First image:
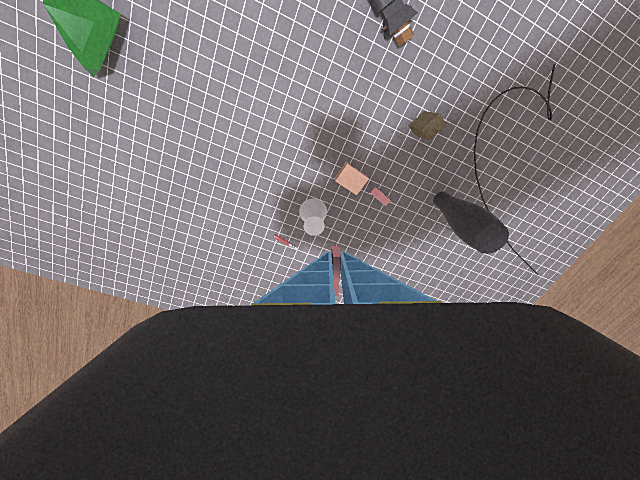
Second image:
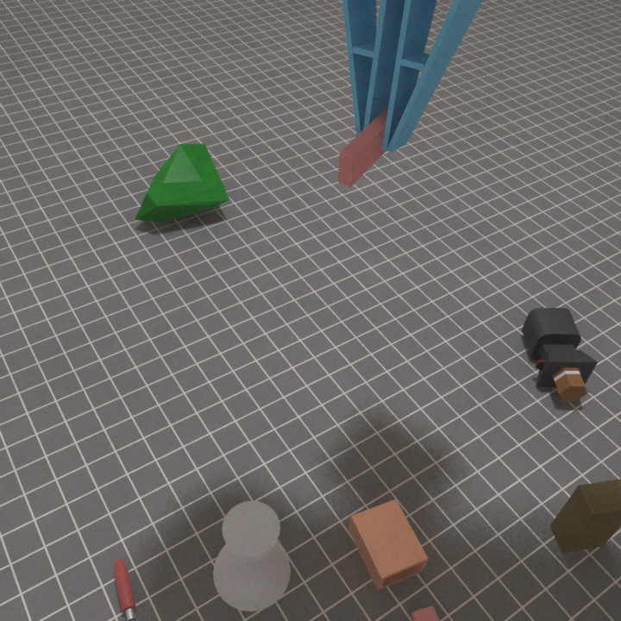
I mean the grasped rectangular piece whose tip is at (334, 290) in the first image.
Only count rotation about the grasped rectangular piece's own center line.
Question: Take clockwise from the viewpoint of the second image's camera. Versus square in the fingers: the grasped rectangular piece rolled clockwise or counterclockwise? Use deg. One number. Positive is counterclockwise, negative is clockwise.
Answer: -3

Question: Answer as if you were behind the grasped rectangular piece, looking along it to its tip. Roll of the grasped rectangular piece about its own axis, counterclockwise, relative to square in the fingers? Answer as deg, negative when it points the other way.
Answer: 3
